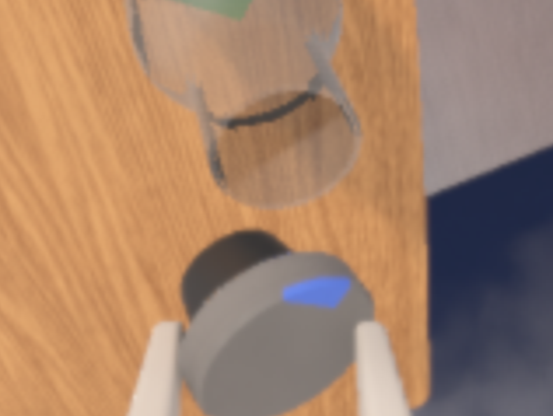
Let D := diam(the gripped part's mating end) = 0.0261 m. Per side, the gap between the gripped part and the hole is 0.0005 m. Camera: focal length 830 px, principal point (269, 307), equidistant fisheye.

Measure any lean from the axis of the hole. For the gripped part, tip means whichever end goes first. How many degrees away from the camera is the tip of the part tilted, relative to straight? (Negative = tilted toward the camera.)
-4°

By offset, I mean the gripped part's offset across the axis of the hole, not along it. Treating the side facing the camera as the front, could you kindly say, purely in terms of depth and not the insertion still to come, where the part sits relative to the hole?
Behind it

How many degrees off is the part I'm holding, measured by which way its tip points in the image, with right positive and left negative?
-16°

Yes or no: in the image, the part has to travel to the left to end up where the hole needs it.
No

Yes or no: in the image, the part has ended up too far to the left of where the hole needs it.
Yes

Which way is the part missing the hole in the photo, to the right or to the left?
It's missing it to the left.
